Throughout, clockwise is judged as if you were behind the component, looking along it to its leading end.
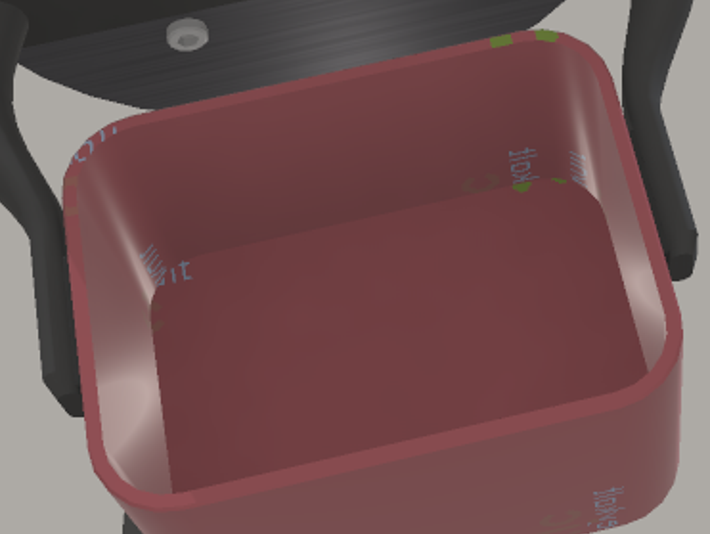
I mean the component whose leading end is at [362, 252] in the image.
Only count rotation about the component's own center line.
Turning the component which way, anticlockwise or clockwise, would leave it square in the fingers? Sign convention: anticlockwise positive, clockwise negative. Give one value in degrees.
0.0
